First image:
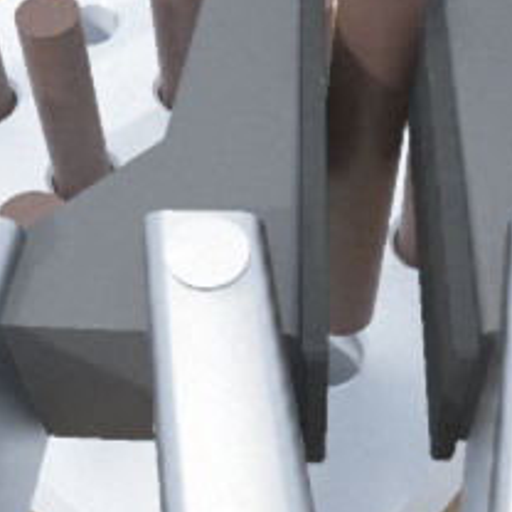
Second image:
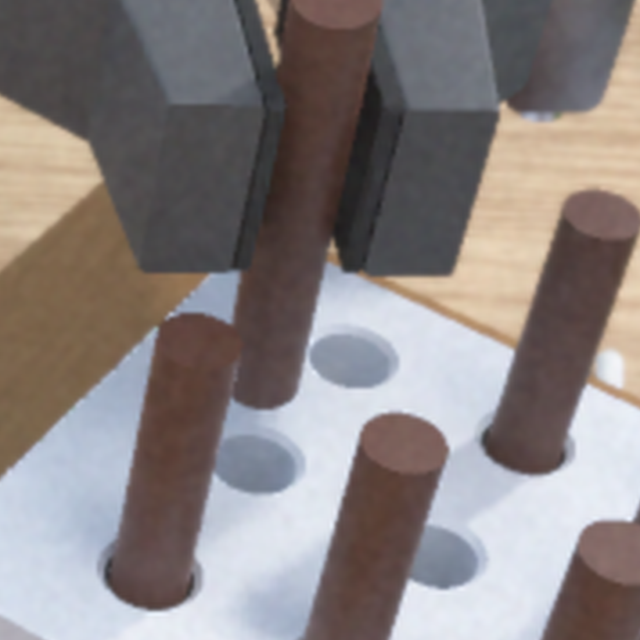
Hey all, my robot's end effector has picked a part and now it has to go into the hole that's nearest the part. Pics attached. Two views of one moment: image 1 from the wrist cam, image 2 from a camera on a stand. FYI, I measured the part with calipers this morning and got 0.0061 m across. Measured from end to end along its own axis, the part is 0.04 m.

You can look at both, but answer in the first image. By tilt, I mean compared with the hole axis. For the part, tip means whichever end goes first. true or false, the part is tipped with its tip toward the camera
true
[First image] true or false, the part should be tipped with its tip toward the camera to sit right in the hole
false
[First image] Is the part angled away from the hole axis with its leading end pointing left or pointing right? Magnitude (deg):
Left, 4°
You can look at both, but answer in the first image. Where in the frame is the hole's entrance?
(326, 351)
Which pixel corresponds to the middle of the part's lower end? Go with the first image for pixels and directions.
(338, 309)
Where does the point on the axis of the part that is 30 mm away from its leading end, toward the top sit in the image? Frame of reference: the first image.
(377, 32)
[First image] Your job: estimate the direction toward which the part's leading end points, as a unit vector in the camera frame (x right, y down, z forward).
[-0.07, 0.83, 0.55]
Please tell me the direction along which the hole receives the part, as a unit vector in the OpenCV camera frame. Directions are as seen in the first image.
[0.00, 0.75, 0.67]
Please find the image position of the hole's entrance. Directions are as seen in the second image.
(255, 459)
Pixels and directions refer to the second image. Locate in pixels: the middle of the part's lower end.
(260, 379)
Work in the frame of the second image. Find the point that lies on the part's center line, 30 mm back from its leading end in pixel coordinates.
(315, 105)
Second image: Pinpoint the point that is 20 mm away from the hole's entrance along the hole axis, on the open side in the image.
(301, 267)
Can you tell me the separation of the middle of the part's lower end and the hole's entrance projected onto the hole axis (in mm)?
8 mm
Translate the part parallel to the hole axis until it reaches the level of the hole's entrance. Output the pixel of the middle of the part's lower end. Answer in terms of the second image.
(242, 455)
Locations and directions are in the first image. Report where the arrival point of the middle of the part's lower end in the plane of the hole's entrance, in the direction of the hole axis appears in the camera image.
(337, 354)
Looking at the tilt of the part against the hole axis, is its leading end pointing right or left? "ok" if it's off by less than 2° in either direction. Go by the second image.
ok
